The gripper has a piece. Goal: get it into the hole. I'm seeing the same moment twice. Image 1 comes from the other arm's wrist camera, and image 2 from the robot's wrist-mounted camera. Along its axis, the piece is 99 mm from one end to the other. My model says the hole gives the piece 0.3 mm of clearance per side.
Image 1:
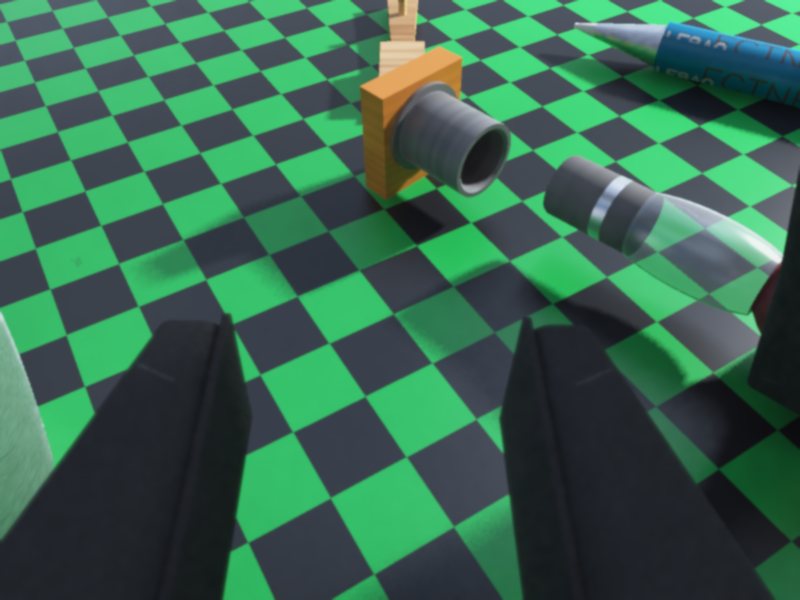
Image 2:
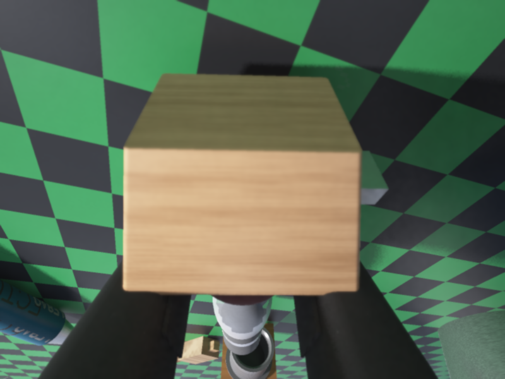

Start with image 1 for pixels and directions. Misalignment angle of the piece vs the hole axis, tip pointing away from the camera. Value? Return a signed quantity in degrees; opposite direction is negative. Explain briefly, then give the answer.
If it were straight, the piece would be seen about 66° from end-on
It's seen about 68° from end-on
Its tail end leans 68 - 66 = 2° farther from the camera, so its tip points closer to the camera
Final answer: -2

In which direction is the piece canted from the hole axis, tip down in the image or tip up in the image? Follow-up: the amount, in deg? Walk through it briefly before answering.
Tip at (561, 183)
30 mm back along its center line: (678, 242)
If it were straight, that would be at (673, 247)
The difference has a component of 6.2 px up in the image
At about 4.84 px/mm, that's 6.2 / 4.84 = 1.3 mm
Its tail end leans asin(1.3 / 30) = 2° that way, so its tip points down in the image
Final answer: 2° down

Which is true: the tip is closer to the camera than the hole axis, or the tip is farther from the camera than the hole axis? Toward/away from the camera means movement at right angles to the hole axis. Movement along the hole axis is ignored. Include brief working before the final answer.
Image 1: tip at (561, 183), hole at (484, 161)
Image 2: tip at (242, 334), hole at (252, 346)
Let g be the gap along the axis, d the offset away from image 1's camera, and s the offset downward in image 1
s ≈ -4.3 mm
In image 1 it looks 18.2 mm out along the axis: 0.86 g + 0.5 d + 0.01 s = 18.2
In image 2 it looks -5.5 mm across the axis (right is positive): -0.93 d + 0.36 s = -5.5
Solving: g = 18.7 mm, d = 4.2 mm
Final answer: Farther
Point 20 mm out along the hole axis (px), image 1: (549, 199)
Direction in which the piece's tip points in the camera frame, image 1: [-0.73, -0.50, 0.47]
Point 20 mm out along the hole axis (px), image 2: (257, 332)
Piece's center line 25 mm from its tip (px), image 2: (242, 311)
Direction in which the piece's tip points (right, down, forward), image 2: [-0.03, 0.69, 0.72]
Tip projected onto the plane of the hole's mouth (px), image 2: (239, 346)
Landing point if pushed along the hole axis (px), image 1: (501, 150)

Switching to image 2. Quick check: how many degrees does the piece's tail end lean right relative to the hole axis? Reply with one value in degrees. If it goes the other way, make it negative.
-3

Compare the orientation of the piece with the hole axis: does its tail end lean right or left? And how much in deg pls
3° left
